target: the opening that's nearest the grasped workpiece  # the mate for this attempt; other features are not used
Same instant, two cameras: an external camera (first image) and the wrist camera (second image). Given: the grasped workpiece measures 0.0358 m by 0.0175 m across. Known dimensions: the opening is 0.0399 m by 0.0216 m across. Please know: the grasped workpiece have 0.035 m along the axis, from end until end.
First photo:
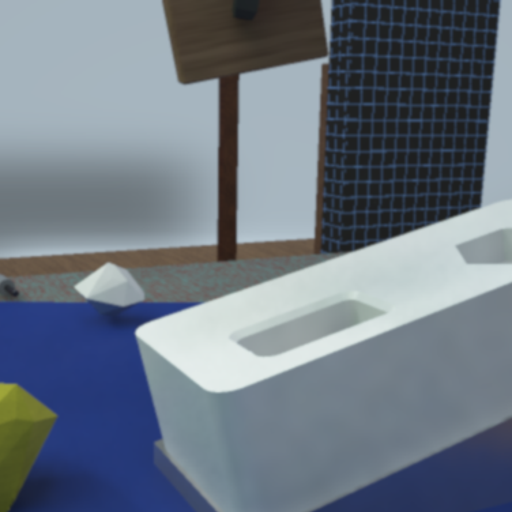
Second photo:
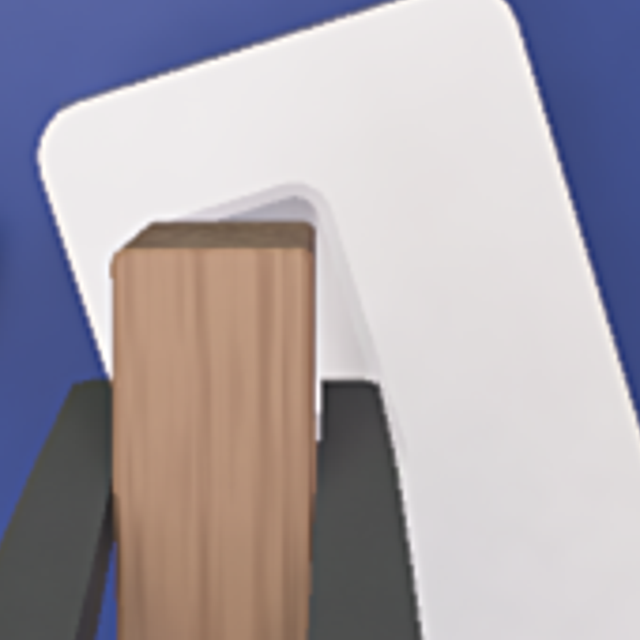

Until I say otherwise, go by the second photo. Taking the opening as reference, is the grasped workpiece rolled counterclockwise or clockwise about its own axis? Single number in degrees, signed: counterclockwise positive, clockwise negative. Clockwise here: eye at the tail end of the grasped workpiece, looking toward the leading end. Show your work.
Across its leading end, its midline runs from (151, 395) to (311, 395)
Matched to the opening, that would run from (155, 419) to (307, 371)
So it's rolled about 17° clockwise
Final answer: -17

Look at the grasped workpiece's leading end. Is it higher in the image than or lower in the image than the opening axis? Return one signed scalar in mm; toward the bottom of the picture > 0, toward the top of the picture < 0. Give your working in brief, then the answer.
Leading end at (231, 395), opening at (279, 356)
Gap along the axis ≈ 69.1 mm
Pushed straight in, it lands at (267, 326)
Its miss has a component of 30.2 px toward the top of the picture
Scale that way ≈ 7.39 px/mm
Offset = 30.2 / 7.39 = 4.1 mm
Final answer: -4.1

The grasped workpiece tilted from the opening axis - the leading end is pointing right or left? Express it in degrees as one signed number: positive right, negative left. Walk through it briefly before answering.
Leading end at (231, 395)
30 mm back along its center line: (216, 446)
If it were straight, that would be at (208, 440)
The difference has a component of 8.6 px right
At about 11.31 px/mm, that's 8.6 / 11.31 = 0.8 mm
Its tail end leans asin(0.8 / 30) = 2° that way, so its leading end points left
Final answer: -2

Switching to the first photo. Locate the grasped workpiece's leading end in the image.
(251, 70)

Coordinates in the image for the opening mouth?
(311, 321)

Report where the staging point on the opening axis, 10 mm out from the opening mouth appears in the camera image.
(305, 288)

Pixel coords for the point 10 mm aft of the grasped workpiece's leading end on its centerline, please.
(244, 28)

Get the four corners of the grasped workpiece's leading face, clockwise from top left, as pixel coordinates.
(180, 83), (312, 57), (327, 57), (185, 84)

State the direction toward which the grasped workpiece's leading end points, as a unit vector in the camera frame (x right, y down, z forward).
[0.18, 0.93, 0.33]

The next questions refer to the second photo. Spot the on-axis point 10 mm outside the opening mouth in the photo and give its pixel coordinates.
(275, 365)

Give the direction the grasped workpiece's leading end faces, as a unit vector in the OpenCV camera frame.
[-0.02, -0.14, 0.99]

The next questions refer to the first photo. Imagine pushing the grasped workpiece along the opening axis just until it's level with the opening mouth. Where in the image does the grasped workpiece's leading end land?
(298, 326)
